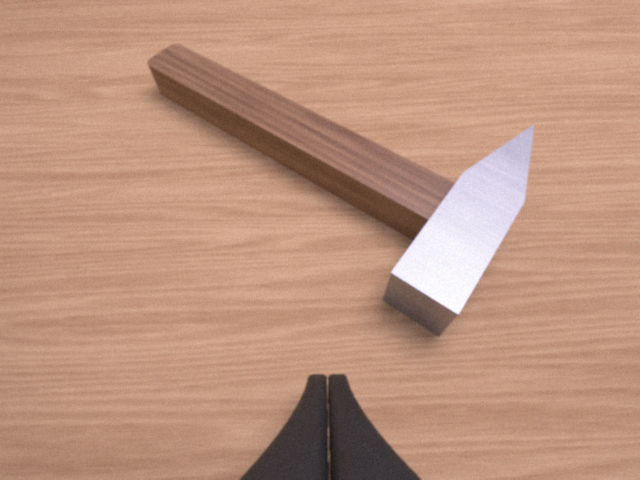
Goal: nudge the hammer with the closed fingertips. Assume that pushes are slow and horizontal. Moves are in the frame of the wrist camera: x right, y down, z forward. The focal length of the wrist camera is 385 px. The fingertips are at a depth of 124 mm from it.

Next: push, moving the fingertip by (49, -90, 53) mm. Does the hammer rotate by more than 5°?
Yes

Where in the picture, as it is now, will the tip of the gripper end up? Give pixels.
(431, 142)

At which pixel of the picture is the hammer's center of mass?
(442, 219)
